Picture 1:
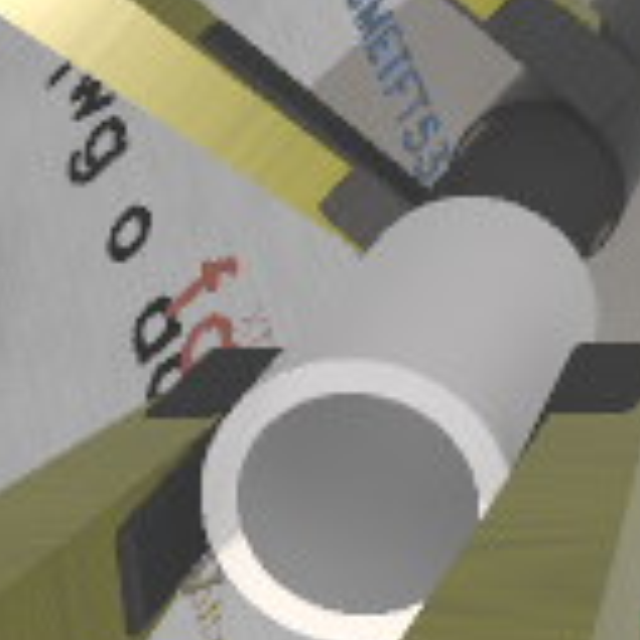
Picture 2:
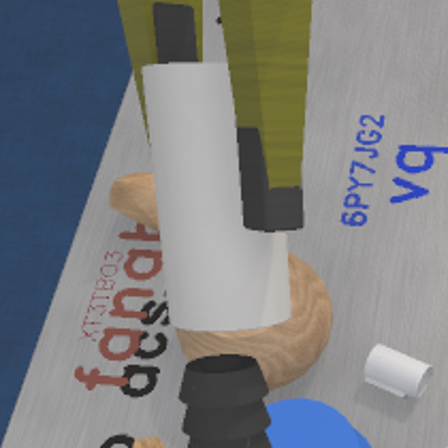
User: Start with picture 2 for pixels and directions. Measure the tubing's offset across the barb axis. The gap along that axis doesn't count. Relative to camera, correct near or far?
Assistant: Near

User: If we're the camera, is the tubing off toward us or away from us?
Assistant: away from us

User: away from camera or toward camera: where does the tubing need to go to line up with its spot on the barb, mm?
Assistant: toward camera, 2.0 mm

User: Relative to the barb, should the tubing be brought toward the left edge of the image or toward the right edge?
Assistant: It should be brought toward the left edge.

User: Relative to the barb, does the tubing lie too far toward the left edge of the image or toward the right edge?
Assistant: It lies too far toward the right edge.

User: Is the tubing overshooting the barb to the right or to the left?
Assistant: right
